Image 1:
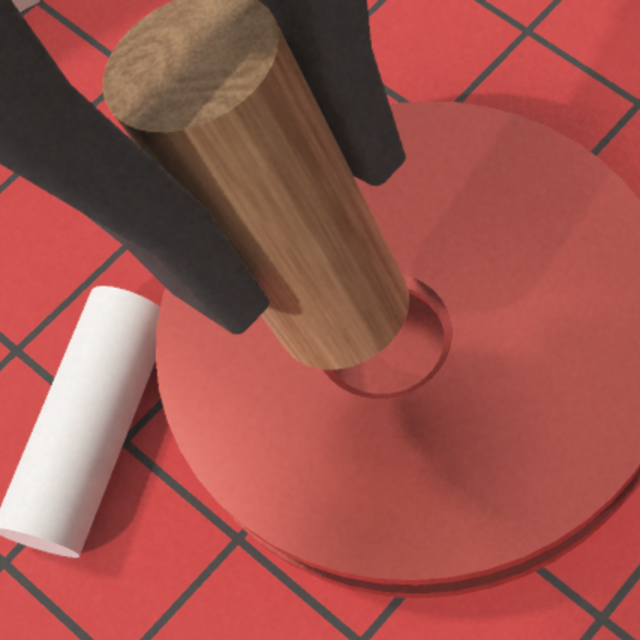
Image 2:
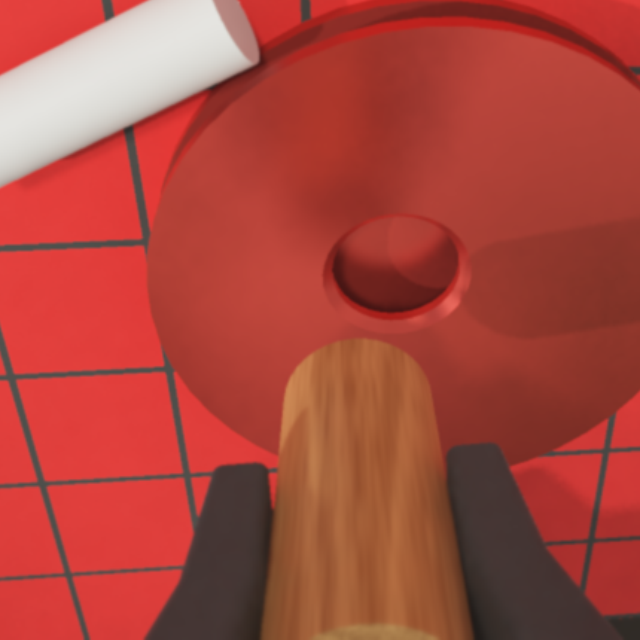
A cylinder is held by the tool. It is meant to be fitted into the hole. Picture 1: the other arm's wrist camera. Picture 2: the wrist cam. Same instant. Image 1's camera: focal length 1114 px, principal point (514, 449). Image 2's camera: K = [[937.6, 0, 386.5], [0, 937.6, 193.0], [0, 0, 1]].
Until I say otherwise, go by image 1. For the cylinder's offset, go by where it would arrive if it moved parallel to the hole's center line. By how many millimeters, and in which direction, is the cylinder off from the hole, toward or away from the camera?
8.4 mm toward the camera
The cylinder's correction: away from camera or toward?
Away from the camera.
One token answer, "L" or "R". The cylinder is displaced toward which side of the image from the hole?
L
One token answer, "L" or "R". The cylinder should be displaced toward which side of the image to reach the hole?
R
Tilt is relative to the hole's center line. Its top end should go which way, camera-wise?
Toward the camera.
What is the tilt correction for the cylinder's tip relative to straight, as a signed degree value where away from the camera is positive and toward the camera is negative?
+10°
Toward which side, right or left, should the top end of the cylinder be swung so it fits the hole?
right
